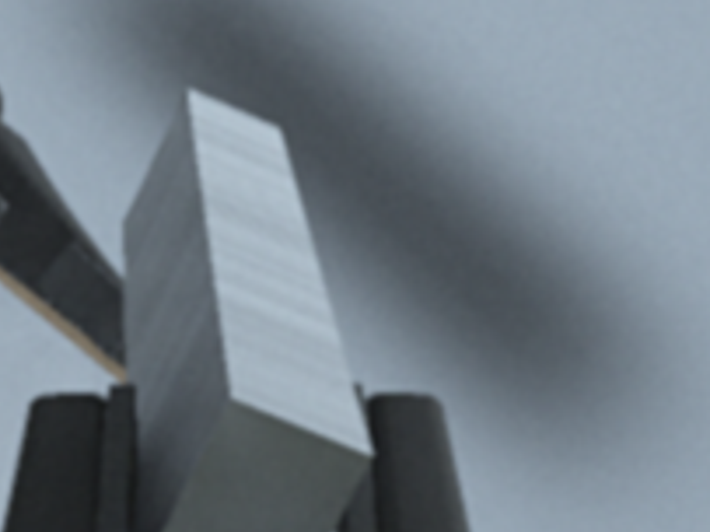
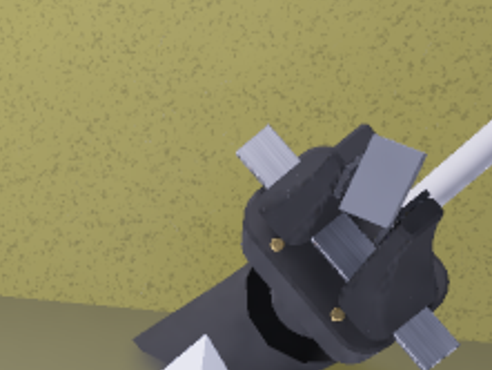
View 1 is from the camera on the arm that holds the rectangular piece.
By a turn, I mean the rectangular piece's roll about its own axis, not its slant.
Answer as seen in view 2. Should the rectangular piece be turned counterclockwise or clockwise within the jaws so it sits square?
clockwise

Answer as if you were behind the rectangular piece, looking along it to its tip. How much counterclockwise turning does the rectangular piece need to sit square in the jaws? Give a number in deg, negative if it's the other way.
+25
